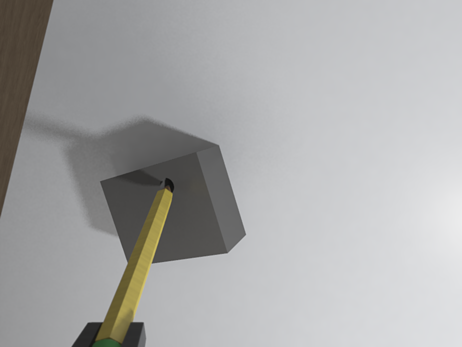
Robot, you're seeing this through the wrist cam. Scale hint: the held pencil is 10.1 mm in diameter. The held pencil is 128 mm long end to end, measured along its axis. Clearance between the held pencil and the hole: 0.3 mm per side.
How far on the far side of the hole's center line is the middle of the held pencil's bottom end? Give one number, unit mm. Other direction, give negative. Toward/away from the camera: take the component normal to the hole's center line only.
-1
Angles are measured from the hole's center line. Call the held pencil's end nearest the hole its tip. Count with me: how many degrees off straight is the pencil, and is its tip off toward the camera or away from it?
17.0 degrees, away from the camera.
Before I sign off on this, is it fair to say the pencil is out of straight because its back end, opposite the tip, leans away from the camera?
No
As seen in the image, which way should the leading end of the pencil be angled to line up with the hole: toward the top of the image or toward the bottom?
bottom
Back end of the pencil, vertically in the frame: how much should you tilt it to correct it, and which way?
20.4°, up
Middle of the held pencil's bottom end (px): [168, 185]
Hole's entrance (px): [166, 186]
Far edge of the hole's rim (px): [160, 188]
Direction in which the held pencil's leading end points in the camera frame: [0.00, -0.42, 0.91]
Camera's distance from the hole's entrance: 22.1 cm
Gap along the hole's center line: 0 mm
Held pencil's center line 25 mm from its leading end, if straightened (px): [143, 196]
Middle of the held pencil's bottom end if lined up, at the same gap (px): [166, 186]
